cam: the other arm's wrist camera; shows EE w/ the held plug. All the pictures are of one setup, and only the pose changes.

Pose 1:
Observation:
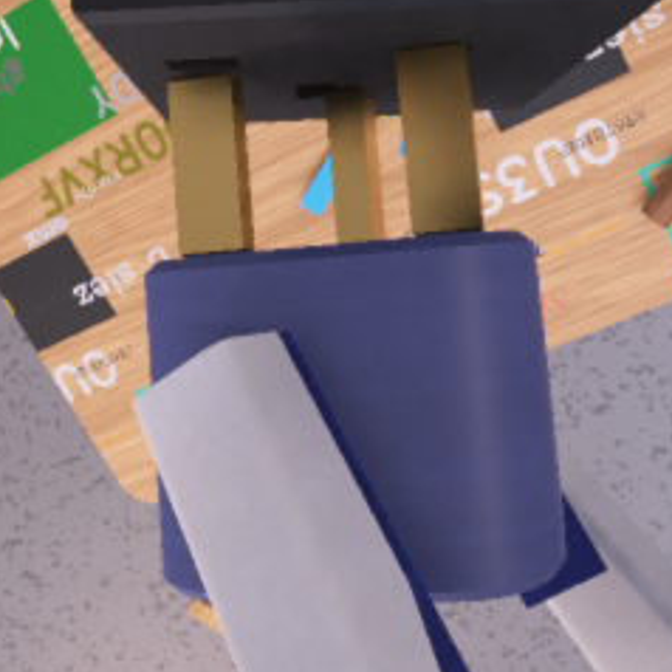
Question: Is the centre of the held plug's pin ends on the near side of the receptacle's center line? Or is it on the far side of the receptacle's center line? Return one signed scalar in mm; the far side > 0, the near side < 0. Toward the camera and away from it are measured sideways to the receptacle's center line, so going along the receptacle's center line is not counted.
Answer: -1

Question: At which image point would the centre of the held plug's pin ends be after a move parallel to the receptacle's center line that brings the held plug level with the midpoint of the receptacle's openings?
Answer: (335, 75)

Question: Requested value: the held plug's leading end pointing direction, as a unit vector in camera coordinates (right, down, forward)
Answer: [-0.08, -0.99, 0.10]

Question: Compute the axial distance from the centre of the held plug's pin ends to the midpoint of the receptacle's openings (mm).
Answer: 1 mm

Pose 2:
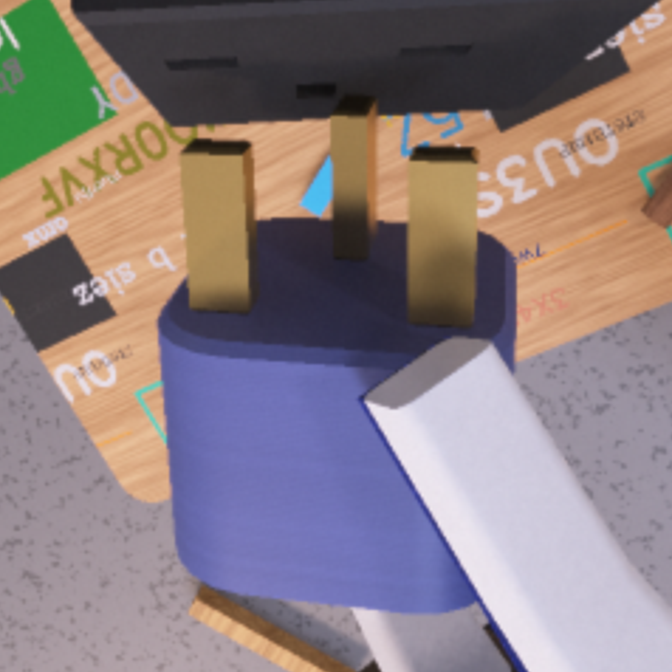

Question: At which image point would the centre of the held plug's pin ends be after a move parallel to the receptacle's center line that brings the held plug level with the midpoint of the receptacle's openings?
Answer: (340, 76)

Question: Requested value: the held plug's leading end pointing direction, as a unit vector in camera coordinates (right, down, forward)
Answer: [-0.03, -0.95, -0.32]

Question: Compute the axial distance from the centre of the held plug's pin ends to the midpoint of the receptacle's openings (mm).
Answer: 5 mm

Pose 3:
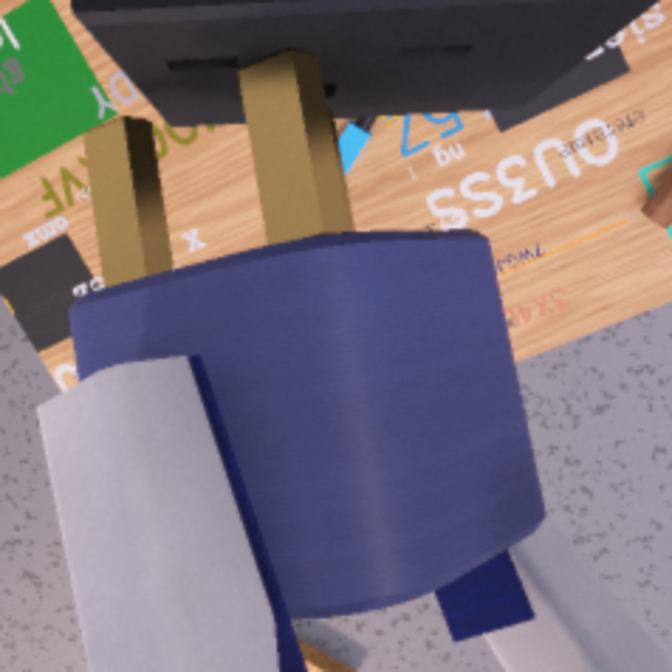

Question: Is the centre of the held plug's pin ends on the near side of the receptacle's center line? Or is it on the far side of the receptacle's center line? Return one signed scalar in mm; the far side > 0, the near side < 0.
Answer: +2

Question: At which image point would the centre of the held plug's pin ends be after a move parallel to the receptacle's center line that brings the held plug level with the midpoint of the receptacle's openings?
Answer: (252, 84)

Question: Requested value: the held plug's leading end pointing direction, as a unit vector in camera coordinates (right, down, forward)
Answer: [-0.17, -0.97, 0.17]

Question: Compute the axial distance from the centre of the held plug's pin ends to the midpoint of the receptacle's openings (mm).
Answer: 2 mm
